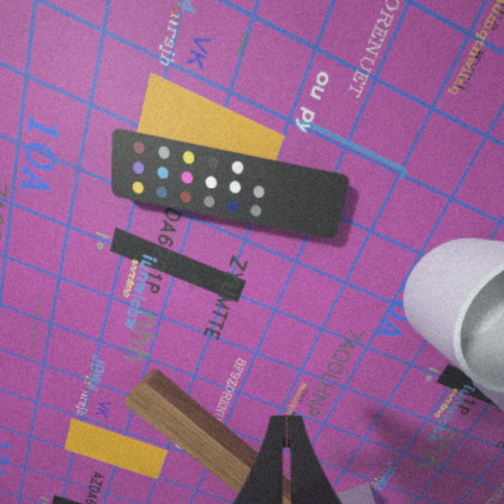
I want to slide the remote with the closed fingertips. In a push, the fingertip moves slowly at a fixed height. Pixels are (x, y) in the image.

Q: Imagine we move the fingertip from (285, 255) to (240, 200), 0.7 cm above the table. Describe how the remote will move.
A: It slides, and turns counterclockwise by about 10° (seen from above).
